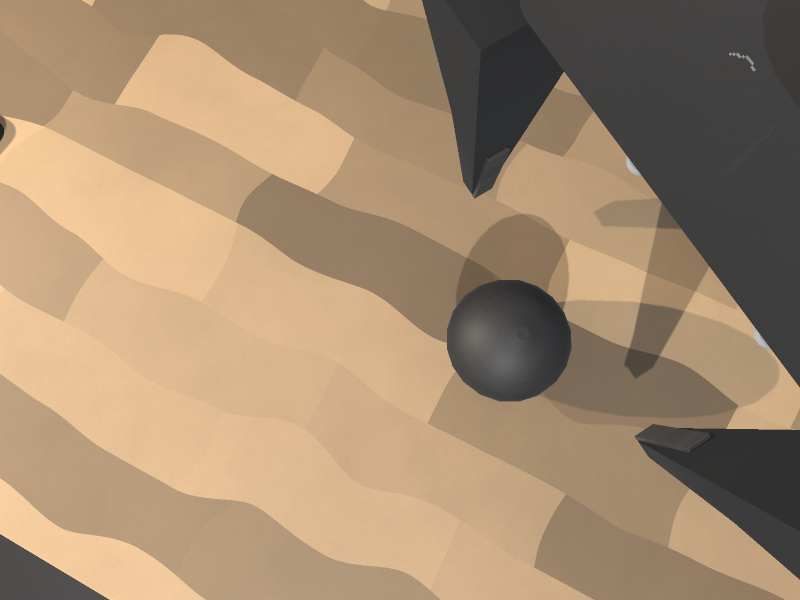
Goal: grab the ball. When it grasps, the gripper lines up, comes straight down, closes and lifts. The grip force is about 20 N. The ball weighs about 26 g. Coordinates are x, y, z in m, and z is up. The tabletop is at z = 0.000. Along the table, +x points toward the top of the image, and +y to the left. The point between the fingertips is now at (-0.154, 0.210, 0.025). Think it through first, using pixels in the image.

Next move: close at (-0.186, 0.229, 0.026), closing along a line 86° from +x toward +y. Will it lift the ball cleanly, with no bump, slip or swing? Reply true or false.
Open fingertips: (363, 387) and (656, 407)
Their height above the table: 0.026 m
Way in: clear.
The fingers overlap it by 0.009 m from their tips.
They meet a corner or a slope.
That's too steep for friction to hold.
Answer: false
